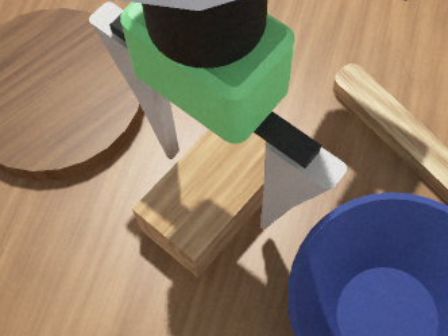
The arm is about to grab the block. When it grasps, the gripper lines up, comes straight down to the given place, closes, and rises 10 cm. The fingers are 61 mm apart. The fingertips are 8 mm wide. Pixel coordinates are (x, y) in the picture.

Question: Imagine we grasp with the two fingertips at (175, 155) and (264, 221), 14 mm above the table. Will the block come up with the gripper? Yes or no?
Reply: Yes
